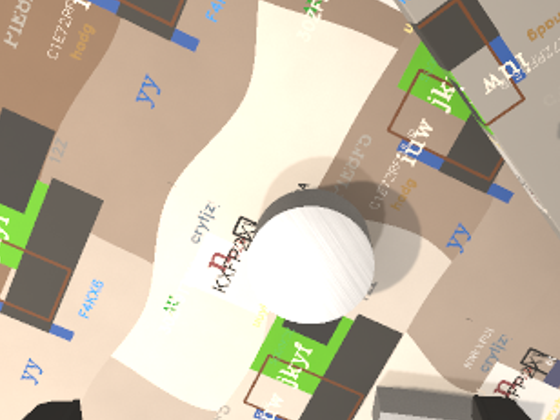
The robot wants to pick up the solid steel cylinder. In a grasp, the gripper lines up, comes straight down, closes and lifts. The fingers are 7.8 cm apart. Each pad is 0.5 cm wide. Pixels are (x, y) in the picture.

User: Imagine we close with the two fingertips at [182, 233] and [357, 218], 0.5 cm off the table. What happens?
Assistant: A finger hits the solid steel cylinder on the way in.
